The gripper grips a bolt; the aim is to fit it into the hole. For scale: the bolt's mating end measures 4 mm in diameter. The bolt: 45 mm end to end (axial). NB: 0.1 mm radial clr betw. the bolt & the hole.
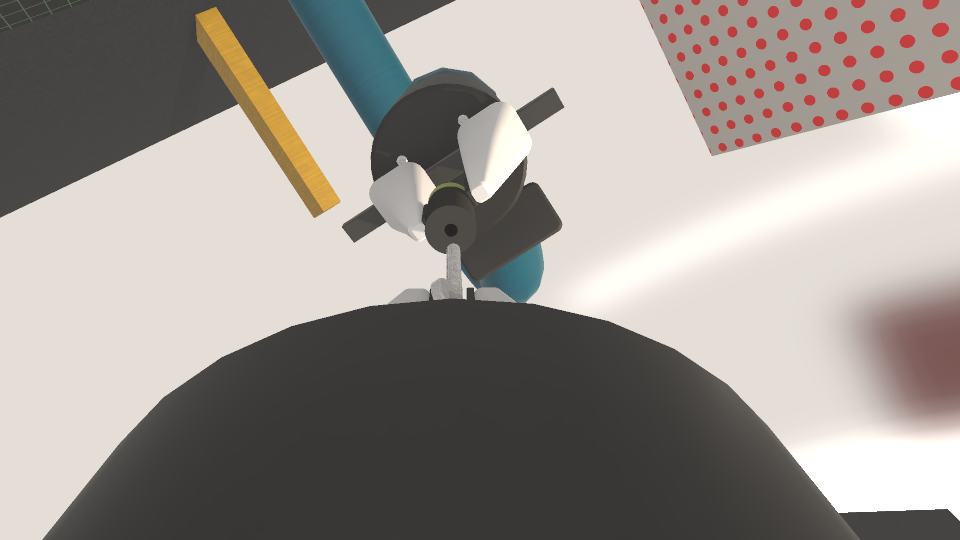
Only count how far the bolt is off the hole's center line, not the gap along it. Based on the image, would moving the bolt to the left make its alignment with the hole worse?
No
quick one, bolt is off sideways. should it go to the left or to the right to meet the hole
to the left
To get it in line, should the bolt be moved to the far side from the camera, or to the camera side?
To the far side from the camera, 1.3 mm.
